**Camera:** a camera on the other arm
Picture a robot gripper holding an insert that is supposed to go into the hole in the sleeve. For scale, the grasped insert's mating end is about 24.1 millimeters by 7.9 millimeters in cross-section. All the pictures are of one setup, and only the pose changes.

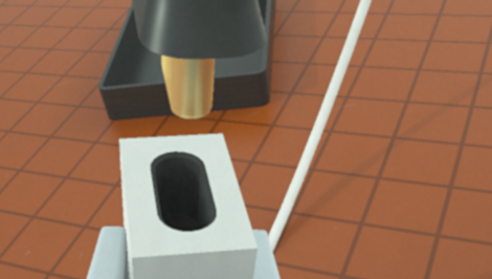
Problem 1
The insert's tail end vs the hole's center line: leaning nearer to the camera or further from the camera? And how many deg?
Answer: 0°

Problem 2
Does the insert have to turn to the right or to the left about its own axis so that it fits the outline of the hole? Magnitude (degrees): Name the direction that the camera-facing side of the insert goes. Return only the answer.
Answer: 0°

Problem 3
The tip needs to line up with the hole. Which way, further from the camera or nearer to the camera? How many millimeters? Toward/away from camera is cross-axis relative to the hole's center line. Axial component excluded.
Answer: 0.6 mm further

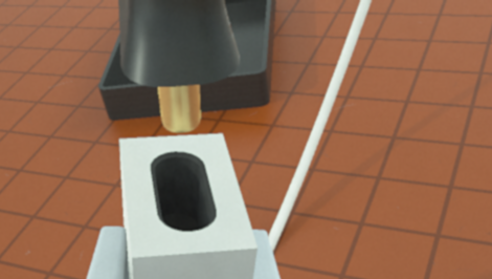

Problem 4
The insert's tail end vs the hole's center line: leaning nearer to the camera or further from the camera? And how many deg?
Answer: 2° nearer

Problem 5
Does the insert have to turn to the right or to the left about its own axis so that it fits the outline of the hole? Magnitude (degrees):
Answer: 2° right

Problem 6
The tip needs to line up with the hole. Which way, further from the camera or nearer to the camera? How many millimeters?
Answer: 5.1 mm nearer
